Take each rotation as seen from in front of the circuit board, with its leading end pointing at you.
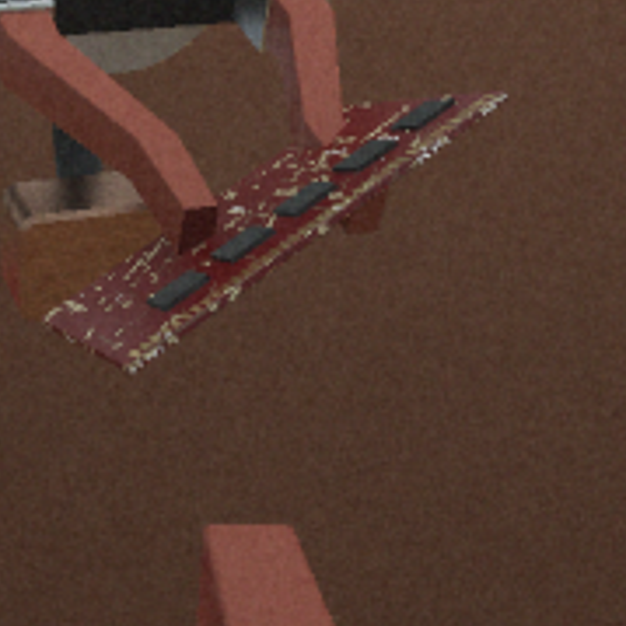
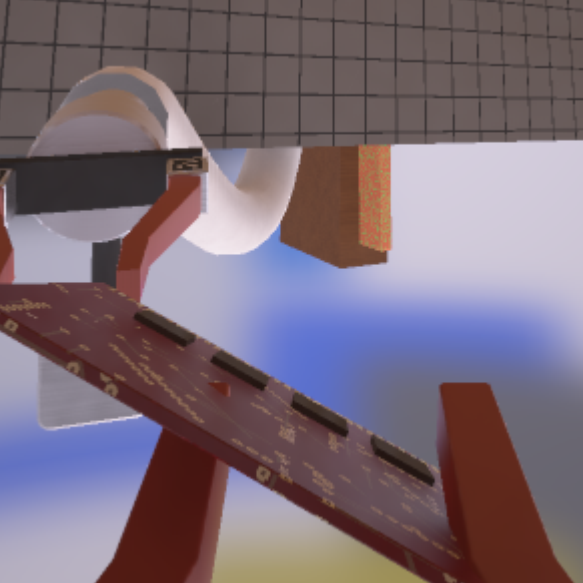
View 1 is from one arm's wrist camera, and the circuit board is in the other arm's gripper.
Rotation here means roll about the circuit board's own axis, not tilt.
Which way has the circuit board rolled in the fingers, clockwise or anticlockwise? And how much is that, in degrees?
anticlockwise, 25°
